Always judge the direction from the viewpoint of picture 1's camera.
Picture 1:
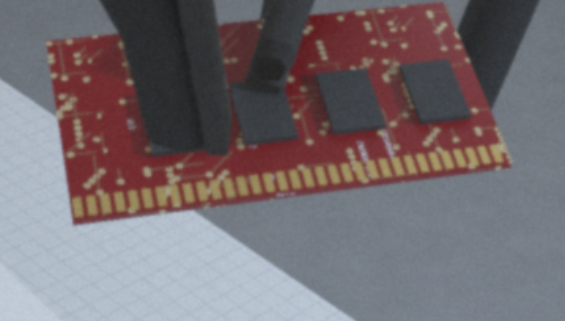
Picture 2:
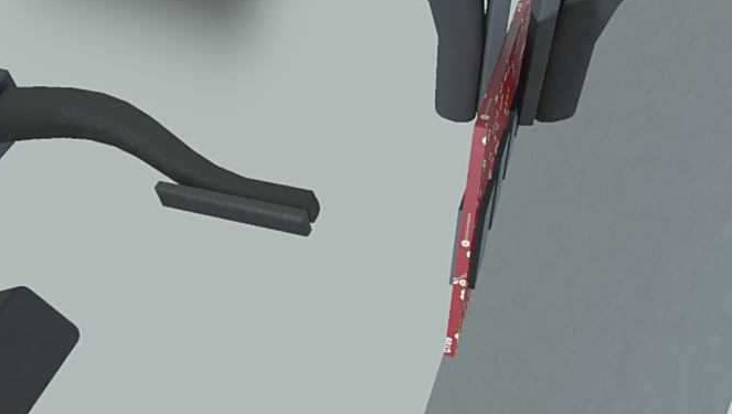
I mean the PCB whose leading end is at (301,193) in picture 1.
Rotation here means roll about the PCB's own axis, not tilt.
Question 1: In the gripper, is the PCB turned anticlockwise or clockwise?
Anticlockwise
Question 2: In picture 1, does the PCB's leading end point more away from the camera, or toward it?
Toward
